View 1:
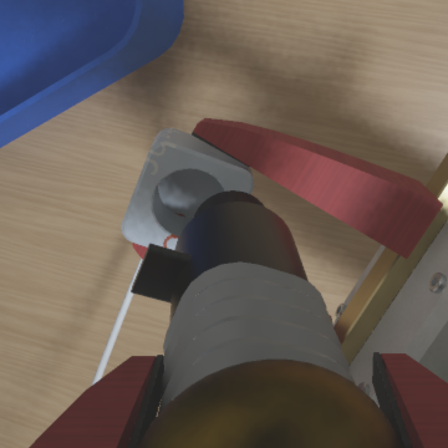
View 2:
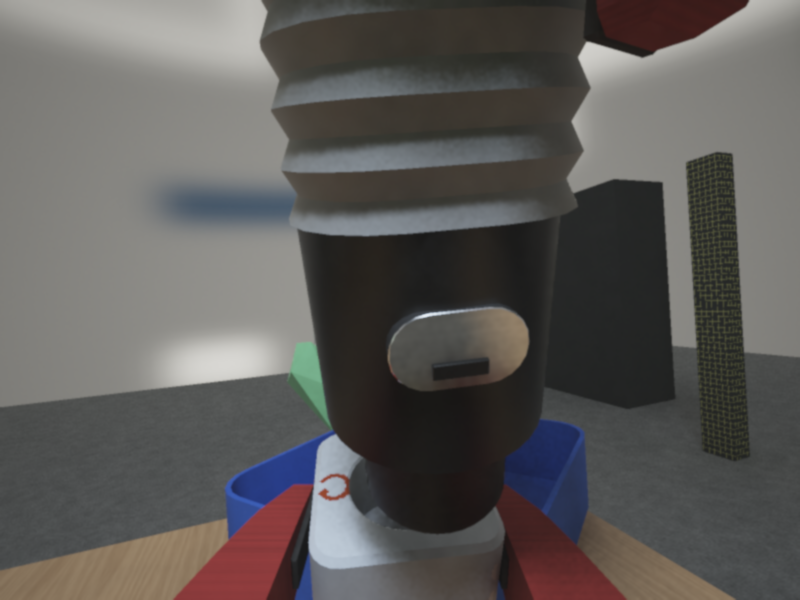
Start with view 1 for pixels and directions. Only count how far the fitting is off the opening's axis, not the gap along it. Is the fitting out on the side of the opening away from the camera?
Yes
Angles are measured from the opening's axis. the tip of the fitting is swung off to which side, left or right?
left
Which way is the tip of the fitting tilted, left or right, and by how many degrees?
Left, 2 degrees
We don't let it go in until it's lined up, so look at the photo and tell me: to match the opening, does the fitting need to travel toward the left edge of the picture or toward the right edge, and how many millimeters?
Toward the left edge, 10.1 mm
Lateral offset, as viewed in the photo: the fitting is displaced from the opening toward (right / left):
Right
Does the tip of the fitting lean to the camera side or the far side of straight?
It leans to the camera side, by 6°.
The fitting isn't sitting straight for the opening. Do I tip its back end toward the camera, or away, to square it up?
Toward
